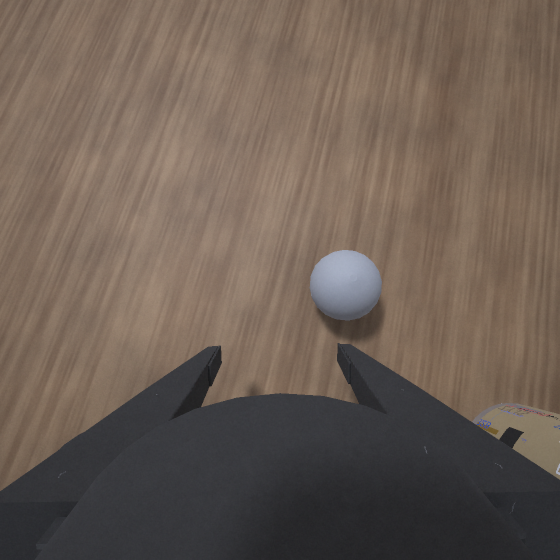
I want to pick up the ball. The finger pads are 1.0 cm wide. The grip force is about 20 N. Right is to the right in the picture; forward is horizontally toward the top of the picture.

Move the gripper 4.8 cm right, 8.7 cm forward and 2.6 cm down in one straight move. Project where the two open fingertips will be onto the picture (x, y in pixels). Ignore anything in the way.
[304, 220] and [395, 219]

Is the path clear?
No.

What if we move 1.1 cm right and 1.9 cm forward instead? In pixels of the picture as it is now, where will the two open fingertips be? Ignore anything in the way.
[243, 317] and [355, 315]

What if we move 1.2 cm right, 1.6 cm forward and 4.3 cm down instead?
[251, 326] and [341, 325]
